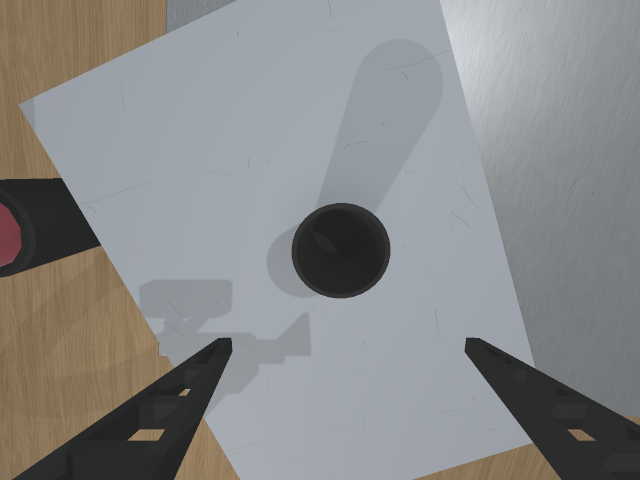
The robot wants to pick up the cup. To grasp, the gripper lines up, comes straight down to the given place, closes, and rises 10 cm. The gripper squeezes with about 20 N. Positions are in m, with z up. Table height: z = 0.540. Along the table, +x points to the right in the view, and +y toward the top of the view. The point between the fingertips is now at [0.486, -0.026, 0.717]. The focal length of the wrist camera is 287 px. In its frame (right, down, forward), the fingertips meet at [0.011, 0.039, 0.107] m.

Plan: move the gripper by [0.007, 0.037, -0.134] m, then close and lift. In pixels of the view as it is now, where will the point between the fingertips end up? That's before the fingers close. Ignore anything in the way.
[342, 204]

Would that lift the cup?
No

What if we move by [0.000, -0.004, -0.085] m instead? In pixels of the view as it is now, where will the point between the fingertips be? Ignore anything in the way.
[335, 275]
